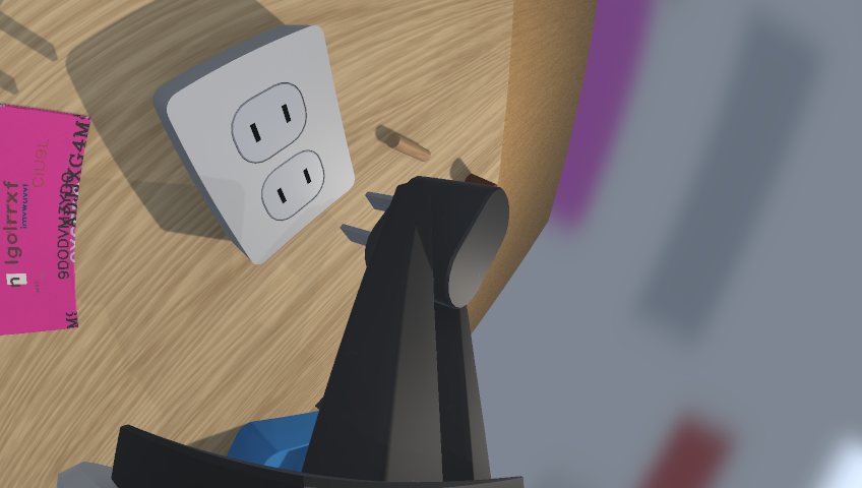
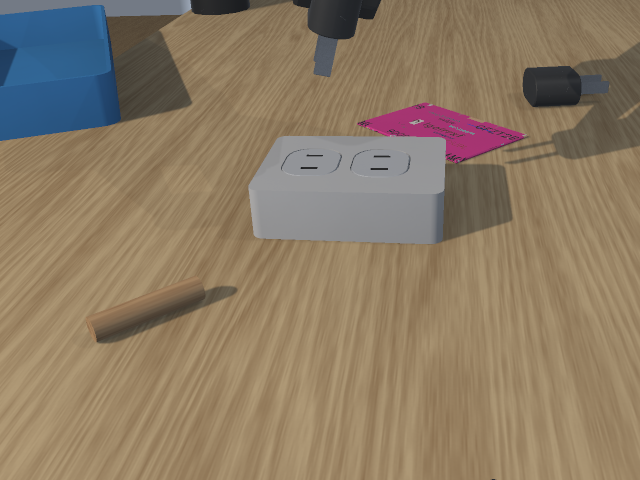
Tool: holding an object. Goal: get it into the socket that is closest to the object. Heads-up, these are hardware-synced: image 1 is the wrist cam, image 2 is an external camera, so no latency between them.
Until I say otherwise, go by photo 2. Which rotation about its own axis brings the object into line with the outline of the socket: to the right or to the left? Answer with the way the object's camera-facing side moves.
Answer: Left

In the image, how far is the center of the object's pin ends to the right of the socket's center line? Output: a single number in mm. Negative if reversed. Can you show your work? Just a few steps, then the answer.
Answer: Tip at (321, 68), socket at (311, 161)
Gap along the axis ≈ 37.3 mm
Pushed straight in, it lands at (326, 160)
Its miss has a component of 14.6 px to the right
Scale that way ≈ 2.49 px/mm
Offset = 14.6 / 2.49 = 5.9 mm
So: 5.9

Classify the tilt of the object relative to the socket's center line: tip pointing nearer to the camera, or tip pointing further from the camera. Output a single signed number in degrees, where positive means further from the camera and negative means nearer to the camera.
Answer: 7

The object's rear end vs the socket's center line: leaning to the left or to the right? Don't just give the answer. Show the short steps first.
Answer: Tip at (321, 68)
20 mm back along its center line: (332, 16)
If it were straight, that would be at (318, 14)
The difference has a component of 13.2 px to the right
At about 2.77 px/mm, that's 13.2 / 2.77 = 4.8 mm
Its rear end leans asin(4.8 / 20) = 14° that way, so its tip points to the left
So: Right
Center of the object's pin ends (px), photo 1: (358, 215)
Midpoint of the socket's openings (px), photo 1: (294, 185)
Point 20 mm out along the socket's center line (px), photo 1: (328, 205)
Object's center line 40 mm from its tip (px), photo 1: (478, 245)
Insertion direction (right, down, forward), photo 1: [-0.80, -0.44, 0.40]
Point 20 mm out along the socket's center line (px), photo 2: (308, 113)
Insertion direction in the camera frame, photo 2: [0.05, 0.88, 0.48]
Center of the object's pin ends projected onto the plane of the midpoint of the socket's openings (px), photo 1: (287, 175)

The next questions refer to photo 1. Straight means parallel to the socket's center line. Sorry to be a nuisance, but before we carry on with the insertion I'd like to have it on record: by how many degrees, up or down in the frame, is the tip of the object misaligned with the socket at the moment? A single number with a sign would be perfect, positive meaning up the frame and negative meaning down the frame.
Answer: -11°

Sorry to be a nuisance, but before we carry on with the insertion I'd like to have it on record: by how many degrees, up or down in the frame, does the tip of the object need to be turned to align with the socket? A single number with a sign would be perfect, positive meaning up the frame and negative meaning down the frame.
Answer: +11°
